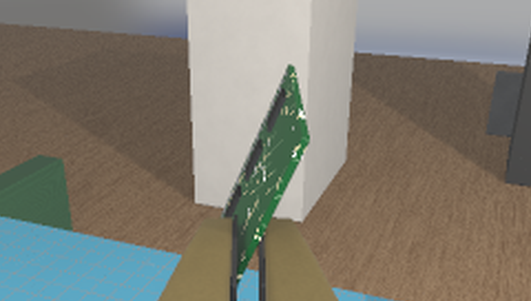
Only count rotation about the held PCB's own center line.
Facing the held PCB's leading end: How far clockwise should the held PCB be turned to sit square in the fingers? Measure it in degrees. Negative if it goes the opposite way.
22.2
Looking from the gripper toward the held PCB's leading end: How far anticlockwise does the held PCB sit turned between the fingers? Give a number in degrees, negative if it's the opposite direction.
-22.2
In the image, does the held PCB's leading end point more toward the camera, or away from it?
away
